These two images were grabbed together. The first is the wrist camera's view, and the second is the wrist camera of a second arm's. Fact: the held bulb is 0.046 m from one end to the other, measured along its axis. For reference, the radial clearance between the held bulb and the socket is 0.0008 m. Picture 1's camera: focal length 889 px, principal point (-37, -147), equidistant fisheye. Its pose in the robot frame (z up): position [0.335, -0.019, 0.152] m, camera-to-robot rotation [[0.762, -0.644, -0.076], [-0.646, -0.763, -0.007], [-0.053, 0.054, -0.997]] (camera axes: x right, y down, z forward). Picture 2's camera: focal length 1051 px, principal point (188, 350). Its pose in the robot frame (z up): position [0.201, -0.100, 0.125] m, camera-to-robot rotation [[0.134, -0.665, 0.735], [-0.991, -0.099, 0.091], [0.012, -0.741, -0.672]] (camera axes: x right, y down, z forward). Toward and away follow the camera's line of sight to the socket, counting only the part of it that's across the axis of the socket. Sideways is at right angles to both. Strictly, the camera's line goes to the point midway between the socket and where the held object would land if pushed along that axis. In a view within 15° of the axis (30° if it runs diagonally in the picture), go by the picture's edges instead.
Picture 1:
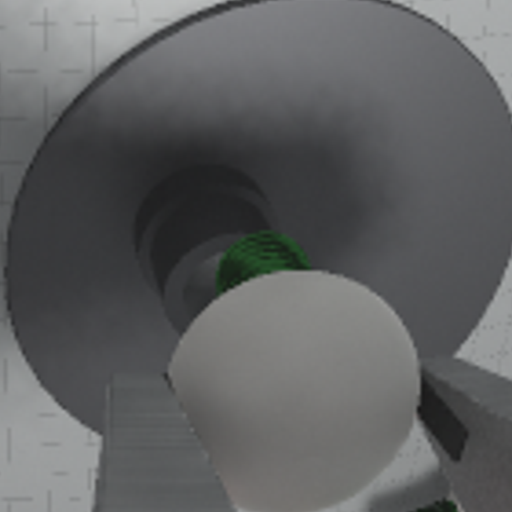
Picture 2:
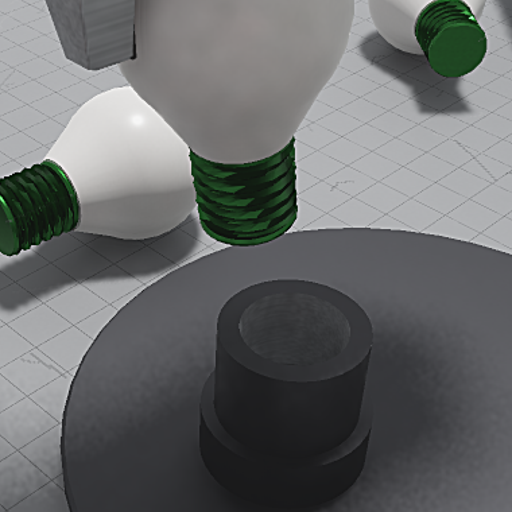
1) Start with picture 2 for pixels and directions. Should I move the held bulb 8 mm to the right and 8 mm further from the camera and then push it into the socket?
No. That move goes the wrong way. Tilt the held bulb's tail end 7° to the right and 5° further from the camera, pivoting on its leading end. Shift the held bulb 8 mm to the right and 8 mm nearer to the camera. Then guide it straight in.
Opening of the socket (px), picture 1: (229, 291)
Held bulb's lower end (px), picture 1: (261, 271)
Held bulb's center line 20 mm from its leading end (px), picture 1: (279, 343)
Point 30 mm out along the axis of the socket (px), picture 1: (276, 401)
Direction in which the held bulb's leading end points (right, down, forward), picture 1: [0.19, -0.02, 0.98]
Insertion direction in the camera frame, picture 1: [0.05, -0.05, 1.00]
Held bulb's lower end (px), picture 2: (248, 216)
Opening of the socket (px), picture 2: (294, 327)
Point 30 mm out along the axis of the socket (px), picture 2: (314, 140)
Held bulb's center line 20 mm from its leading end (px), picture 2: (236, 90)
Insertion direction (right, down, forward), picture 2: [-0.01, 0.74, 0.67]
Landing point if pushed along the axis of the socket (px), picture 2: (243, 288)
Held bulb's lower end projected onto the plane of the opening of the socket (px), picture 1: (241, 232)

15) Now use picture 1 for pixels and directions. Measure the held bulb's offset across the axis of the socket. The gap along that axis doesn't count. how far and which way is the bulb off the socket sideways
6 mm right

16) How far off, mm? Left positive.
-6 mm

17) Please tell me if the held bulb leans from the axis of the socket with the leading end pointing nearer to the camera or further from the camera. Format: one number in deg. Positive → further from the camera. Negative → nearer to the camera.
+6

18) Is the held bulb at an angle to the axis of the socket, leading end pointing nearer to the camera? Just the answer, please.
No
